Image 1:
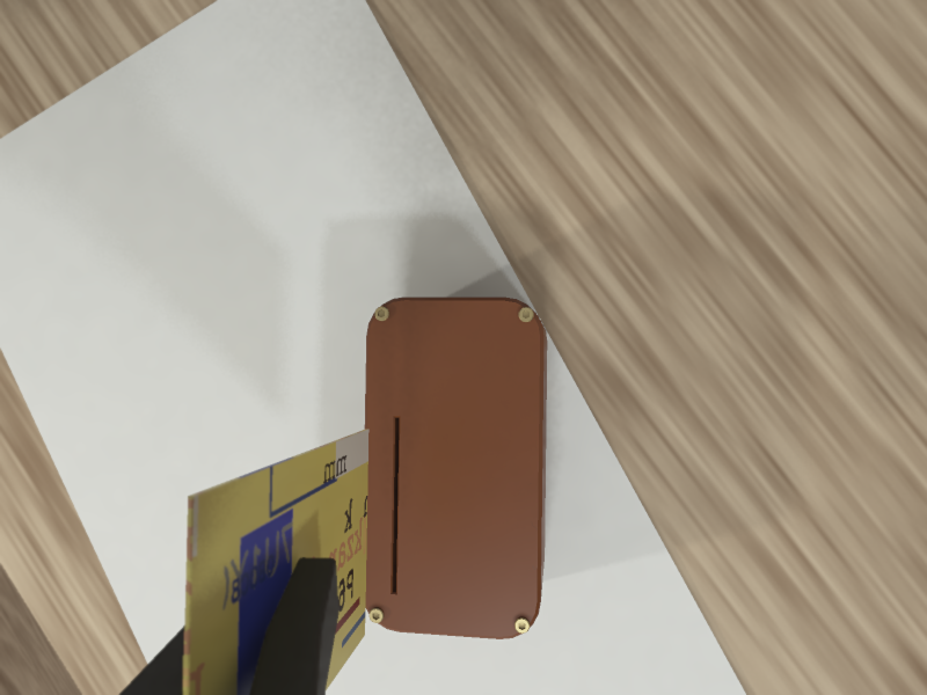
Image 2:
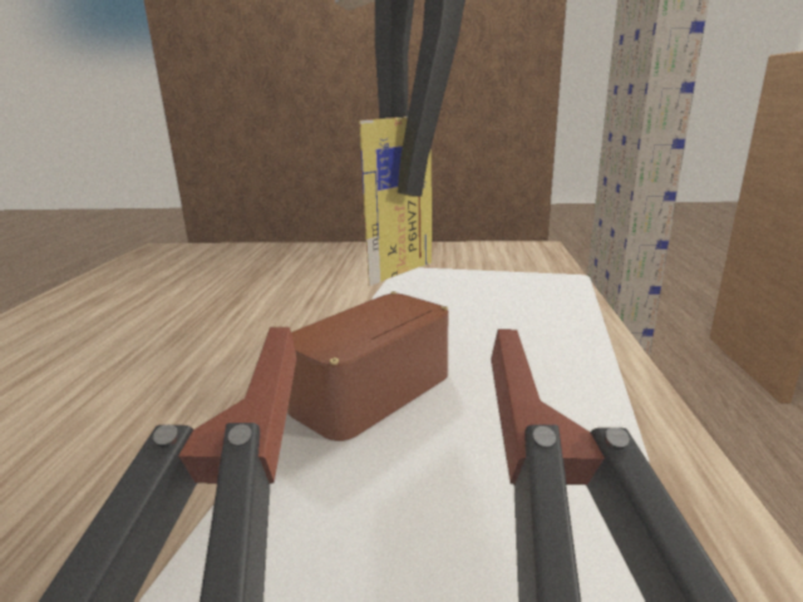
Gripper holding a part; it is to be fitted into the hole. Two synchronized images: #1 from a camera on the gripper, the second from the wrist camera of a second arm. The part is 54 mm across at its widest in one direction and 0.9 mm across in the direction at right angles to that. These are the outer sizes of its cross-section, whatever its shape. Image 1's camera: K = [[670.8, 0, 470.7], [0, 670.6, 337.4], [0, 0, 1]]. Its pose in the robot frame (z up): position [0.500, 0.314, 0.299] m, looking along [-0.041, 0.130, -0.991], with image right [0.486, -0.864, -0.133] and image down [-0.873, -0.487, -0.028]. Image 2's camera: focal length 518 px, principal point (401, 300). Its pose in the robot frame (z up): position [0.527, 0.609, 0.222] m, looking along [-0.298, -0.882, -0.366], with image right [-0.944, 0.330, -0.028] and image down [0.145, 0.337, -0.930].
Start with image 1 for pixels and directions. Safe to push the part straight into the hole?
Yes. It's lined up and straight, so push it straight in.
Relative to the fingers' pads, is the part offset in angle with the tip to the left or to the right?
Right
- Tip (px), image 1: (365, 531)
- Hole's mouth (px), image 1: (395, 504)
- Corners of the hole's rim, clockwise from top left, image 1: (394, 420), (398, 420), (395, 589), (391, 589)
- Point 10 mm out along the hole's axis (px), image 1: (387, 512)
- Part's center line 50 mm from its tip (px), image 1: (289, 599)
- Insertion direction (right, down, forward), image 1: [0.13, 0.03, 0.99]
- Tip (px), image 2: (402, 273)
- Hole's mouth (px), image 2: (403, 323)
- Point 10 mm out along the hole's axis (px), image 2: (402, 308)
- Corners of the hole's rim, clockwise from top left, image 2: (372, 337), (429, 310), (431, 310), (373, 338)
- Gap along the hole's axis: 32 mm
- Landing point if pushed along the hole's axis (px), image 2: (403, 323)
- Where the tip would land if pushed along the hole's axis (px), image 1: (395, 504)
